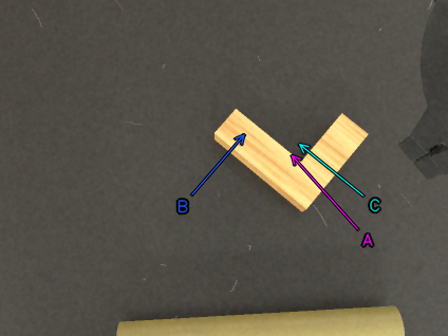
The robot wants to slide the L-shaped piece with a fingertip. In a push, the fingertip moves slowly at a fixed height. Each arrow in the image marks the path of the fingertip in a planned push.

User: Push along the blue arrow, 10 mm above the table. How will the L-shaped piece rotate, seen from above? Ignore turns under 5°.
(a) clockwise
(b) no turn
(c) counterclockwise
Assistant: a
